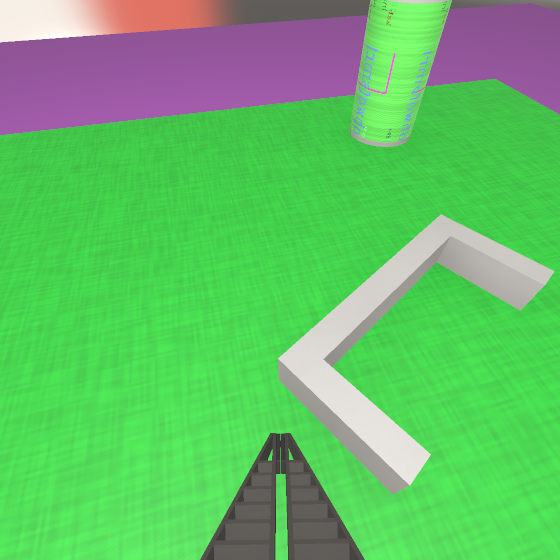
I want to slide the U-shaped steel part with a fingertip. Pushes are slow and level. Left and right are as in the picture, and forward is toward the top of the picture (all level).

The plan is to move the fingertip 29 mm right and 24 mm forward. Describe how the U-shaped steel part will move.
It slides along with almost no turn.

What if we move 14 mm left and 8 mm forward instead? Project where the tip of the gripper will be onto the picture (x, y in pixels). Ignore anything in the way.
(252, 421)

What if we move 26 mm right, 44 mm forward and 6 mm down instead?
(324, 359)

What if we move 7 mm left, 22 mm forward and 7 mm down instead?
(268, 397)
